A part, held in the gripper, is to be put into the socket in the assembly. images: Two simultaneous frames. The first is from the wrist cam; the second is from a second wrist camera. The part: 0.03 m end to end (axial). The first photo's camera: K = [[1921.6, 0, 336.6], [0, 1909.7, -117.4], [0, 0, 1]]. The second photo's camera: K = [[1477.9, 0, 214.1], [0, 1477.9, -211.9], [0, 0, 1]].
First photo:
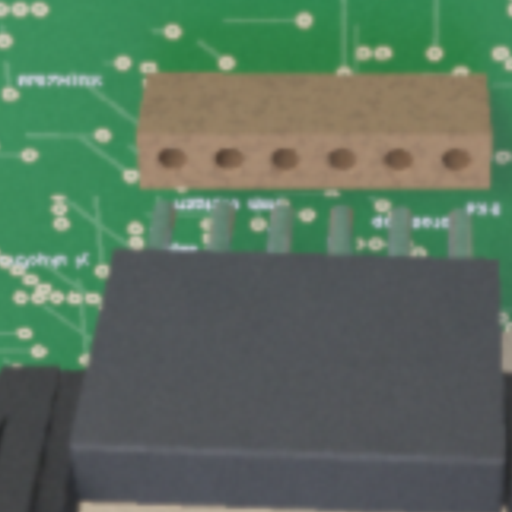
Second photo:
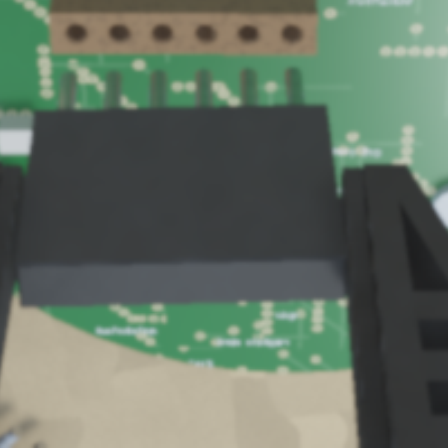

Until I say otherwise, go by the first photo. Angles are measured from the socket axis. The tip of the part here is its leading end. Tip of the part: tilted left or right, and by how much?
Right by 2°
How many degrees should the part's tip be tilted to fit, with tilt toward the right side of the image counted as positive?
-2°
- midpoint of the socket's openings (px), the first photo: (314, 161)
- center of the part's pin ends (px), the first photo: (312, 213)
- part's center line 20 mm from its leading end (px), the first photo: (296, 382)
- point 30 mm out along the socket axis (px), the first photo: (304, 406)
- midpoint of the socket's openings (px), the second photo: (183, 34)
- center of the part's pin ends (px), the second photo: (181, 75)
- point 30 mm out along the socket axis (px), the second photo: (173, 226)
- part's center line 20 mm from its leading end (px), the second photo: (181, 205)
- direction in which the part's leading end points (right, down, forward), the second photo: [-0.02, -0.49, 0.87]
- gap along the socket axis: 7.3 mm
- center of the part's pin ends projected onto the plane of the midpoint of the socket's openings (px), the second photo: (183, 34)
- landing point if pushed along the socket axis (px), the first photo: (314, 160)
